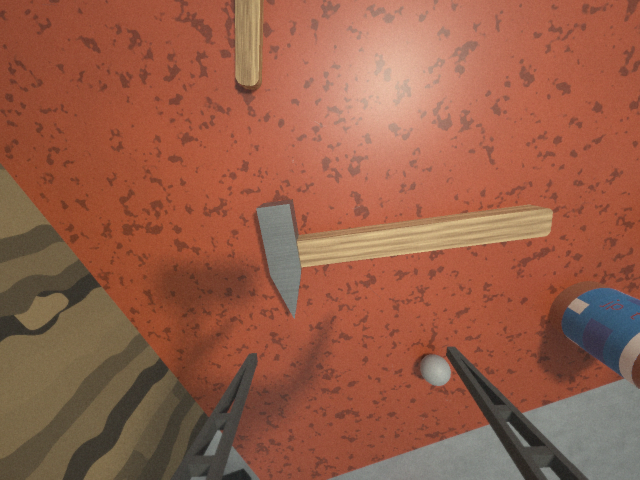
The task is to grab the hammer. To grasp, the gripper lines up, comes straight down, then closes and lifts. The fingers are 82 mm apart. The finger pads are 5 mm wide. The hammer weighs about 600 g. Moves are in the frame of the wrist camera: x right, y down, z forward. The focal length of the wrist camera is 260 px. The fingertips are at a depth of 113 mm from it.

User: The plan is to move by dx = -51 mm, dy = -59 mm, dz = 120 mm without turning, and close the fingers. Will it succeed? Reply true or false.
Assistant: true

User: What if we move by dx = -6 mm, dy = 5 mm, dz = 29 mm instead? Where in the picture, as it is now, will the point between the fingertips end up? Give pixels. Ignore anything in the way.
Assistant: (334, 339)

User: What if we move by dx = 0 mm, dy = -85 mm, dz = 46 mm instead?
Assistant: (342, 182)

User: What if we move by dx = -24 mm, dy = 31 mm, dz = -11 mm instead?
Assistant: (294, 447)

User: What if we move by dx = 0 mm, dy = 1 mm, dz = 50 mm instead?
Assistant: (341, 320)
